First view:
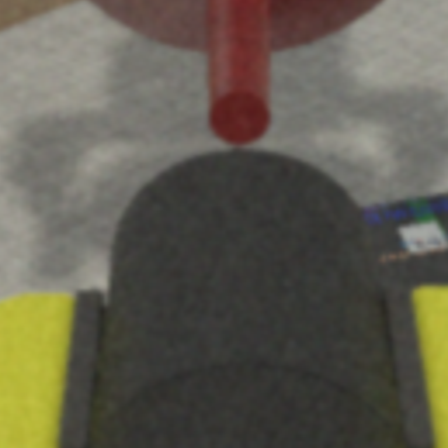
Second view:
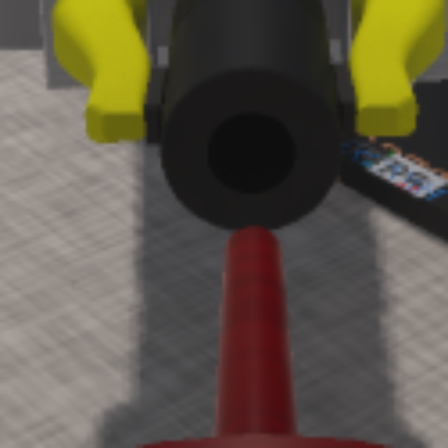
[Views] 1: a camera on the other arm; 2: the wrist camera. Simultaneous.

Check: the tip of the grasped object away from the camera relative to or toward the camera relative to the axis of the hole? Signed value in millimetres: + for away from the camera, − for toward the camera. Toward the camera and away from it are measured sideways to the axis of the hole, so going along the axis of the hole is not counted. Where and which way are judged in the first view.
0
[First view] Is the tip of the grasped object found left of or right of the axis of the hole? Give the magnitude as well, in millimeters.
0 mm
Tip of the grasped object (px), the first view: (239, 118)
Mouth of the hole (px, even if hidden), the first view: (242, 257)
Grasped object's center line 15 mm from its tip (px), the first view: (238, 54)
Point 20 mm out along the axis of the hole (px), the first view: (240, 143)
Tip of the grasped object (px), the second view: (253, 252)
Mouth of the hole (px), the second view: (251, 153)
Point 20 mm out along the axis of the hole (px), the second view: (252, 229)
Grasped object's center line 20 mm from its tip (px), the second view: (254, 350)
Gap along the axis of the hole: 25 mm
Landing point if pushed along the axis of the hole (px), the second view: (251, 154)
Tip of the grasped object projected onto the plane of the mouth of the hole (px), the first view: (242, 259)
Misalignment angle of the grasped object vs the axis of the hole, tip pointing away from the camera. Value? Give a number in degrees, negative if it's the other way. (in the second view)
0
